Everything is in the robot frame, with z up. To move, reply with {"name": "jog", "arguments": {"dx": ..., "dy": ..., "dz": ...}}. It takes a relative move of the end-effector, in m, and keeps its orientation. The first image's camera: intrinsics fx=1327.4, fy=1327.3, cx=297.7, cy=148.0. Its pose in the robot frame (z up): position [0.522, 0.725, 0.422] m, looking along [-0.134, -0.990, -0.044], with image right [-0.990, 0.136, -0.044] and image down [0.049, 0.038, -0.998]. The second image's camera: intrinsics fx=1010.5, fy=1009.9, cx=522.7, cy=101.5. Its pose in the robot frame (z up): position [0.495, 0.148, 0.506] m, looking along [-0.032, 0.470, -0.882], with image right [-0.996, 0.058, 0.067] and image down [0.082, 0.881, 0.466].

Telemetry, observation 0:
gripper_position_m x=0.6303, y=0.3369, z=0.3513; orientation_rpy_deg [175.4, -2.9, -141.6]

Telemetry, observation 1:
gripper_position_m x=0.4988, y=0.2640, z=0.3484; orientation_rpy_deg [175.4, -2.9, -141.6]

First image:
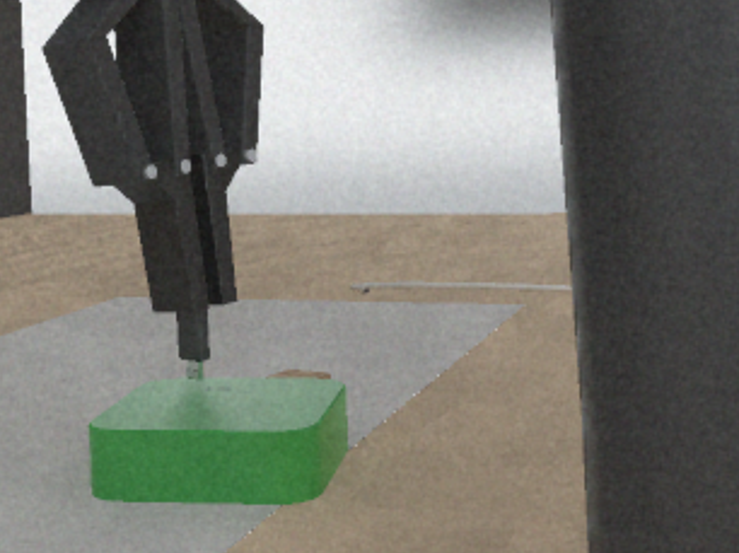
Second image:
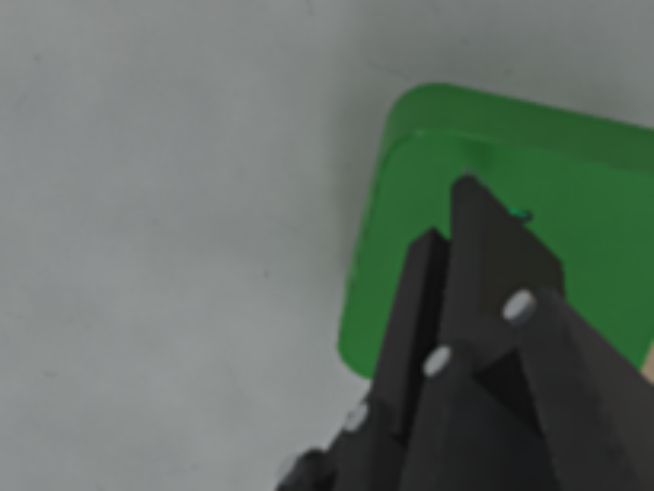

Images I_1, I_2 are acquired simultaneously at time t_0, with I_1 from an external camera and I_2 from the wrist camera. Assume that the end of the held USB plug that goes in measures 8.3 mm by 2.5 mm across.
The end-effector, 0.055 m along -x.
{"name": "jog", "arguments": {"dx": -0.0550, "dy": 0.0000, "dz": 0.0000}}
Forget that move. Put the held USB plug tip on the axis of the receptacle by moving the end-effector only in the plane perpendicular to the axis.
{"name": "jog", "arguments": {"dx": -0.0072, "dy": 0.0112, "dz": 0.0000}}
